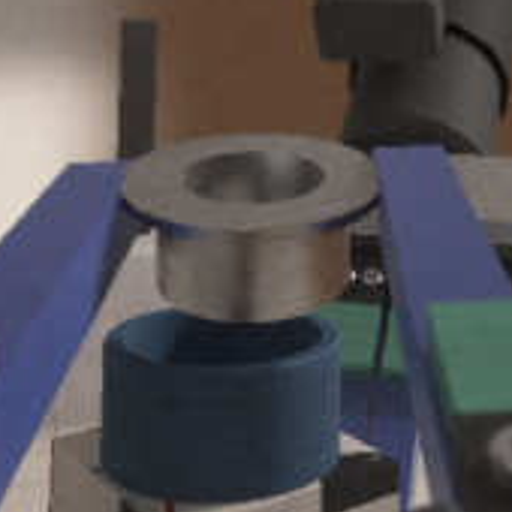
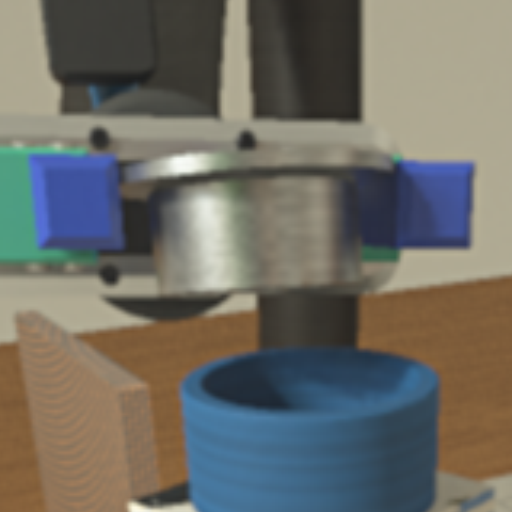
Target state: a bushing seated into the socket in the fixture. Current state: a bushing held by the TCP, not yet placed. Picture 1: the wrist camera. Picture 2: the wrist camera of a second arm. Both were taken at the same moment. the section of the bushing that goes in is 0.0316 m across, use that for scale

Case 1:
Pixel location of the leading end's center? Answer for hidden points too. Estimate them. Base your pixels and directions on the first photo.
(252, 274)
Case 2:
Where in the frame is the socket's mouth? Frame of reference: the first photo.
(222, 333)
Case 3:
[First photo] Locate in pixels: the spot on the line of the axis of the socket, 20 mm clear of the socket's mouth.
(224, 212)
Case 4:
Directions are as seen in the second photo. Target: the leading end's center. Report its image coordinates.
(261, 288)
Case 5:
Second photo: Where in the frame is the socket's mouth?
(310, 378)
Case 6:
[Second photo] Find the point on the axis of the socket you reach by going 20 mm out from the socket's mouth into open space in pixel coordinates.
(306, 239)
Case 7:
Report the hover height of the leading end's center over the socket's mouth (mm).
12
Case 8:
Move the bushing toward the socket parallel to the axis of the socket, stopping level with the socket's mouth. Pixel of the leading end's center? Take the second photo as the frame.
(265, 366)
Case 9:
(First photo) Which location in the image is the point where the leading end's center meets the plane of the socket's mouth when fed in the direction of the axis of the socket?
(251, 350)
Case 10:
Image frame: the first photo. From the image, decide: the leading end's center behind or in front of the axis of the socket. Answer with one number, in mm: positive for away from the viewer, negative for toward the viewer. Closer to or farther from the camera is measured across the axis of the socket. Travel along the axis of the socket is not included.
-9
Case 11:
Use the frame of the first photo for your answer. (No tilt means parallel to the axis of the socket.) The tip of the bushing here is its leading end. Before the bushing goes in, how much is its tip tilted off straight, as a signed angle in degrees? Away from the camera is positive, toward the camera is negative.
+12°
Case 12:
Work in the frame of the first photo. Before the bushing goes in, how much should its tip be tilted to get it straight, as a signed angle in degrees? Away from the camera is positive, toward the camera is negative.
-12°
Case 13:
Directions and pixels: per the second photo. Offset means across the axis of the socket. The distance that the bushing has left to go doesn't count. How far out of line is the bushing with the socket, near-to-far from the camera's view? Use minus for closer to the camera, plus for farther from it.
+8 mm
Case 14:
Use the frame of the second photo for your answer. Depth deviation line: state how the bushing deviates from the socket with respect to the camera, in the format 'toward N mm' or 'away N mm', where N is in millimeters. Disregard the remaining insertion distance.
away 8 mm
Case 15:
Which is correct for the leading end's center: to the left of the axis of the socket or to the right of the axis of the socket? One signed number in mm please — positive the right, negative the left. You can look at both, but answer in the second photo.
-7
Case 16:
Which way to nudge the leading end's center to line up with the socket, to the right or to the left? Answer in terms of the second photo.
Right
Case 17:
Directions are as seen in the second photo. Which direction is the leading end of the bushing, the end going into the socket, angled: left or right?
right
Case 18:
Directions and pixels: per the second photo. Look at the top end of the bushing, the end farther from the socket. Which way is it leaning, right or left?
Left
